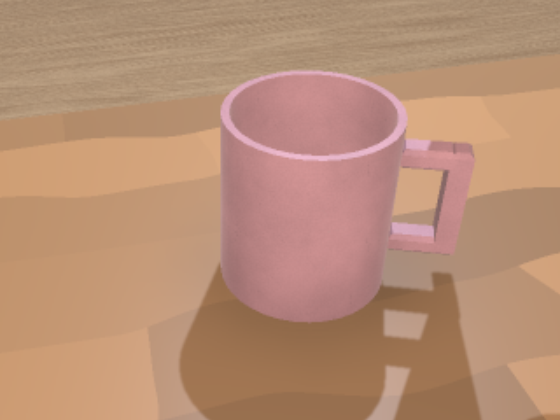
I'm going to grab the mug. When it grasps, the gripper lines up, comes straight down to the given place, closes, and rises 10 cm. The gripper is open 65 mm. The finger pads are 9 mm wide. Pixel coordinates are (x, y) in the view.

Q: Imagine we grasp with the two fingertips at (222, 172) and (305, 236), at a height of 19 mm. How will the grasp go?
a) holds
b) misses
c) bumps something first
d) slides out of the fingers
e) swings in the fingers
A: a
